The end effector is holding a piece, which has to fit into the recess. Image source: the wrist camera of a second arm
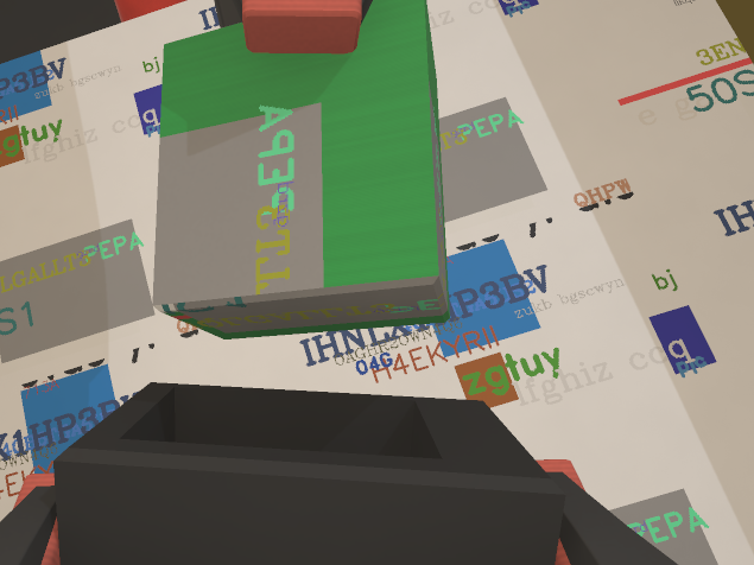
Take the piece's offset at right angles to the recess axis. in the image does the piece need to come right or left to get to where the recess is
left

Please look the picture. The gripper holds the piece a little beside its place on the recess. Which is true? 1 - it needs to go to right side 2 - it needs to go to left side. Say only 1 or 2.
2

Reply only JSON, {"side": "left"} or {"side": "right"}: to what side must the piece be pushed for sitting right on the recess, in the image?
{"side": "left"}

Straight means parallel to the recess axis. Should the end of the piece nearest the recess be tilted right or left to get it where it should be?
left

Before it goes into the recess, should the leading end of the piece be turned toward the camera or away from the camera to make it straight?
away
